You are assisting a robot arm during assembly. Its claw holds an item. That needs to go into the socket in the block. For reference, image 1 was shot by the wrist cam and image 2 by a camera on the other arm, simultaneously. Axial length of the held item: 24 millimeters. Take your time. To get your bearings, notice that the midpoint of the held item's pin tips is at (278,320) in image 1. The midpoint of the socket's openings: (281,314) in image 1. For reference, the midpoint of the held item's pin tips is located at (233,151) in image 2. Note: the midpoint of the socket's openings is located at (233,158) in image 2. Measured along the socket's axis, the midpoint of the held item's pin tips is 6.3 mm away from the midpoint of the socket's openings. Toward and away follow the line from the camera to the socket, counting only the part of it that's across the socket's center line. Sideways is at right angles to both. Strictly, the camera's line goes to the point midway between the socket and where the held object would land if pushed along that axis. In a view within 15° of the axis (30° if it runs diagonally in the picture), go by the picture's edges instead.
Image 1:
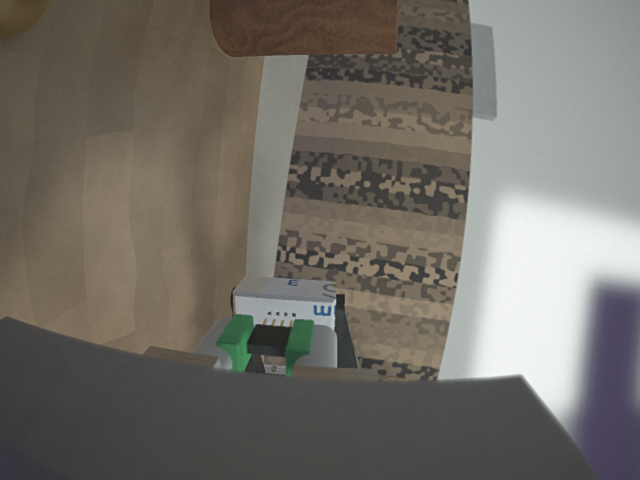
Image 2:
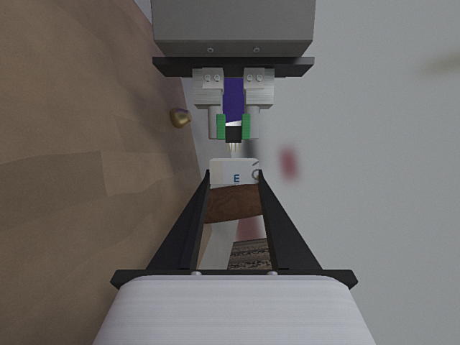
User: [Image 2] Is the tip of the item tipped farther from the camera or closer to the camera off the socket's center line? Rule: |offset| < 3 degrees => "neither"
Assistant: neither
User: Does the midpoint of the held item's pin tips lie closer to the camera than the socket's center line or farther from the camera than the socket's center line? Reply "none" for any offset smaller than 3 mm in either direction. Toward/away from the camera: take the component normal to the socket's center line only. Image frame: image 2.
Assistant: none
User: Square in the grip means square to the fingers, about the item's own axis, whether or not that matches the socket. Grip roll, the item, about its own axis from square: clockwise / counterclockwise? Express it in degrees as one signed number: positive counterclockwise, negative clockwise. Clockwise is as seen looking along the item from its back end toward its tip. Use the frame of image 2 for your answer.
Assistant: 0
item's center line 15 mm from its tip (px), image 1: (272,338)
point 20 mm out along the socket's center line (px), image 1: (272,336)
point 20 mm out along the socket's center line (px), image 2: (233,137)
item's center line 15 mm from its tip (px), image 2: (233,135)
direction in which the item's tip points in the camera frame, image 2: [0.00, 0.99, 0.17]
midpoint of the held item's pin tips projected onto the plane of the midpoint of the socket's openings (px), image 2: (233,158)
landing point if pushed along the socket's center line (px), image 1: (281,314)
